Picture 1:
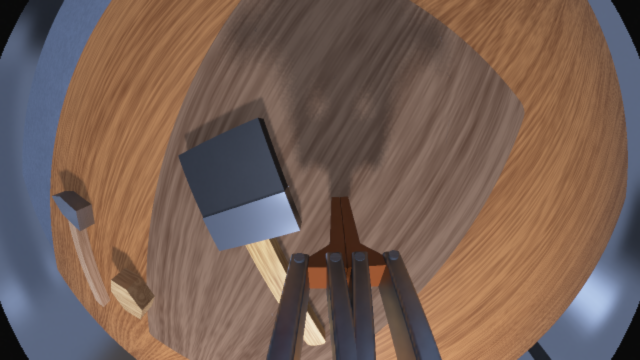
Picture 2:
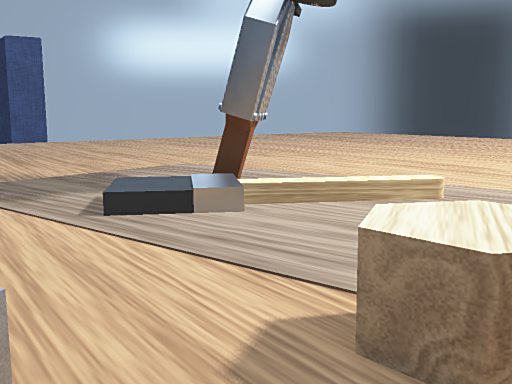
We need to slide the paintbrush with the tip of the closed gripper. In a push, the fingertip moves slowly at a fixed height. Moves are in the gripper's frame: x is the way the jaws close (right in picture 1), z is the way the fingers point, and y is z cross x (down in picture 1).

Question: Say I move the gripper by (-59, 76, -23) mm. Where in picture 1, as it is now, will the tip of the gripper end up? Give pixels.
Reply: (263, 297)

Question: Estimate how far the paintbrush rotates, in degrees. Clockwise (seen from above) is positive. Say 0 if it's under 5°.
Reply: 22
